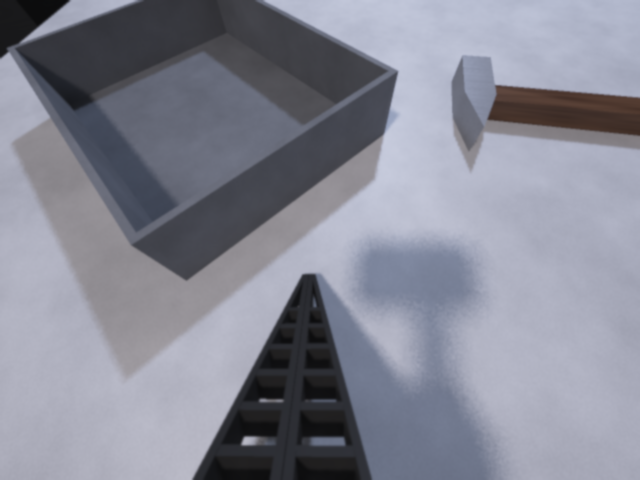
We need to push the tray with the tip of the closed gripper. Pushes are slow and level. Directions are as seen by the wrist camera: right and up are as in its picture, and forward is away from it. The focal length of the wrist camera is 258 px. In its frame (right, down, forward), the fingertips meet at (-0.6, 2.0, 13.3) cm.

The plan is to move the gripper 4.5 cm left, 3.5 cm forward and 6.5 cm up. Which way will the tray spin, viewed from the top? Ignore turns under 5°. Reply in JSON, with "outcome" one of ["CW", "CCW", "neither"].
{"outcome": "neither"}

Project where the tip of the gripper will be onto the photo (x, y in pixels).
(243, 172)

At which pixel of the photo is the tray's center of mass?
(206, 104)

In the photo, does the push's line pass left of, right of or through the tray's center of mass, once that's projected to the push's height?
Through it

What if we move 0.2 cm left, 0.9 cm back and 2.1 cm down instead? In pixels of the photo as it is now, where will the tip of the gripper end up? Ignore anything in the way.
(303, 326)

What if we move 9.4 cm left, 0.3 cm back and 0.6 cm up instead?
(122, 269)

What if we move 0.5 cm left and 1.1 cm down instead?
(300, 300)

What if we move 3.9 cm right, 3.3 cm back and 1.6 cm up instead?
(405, 252)
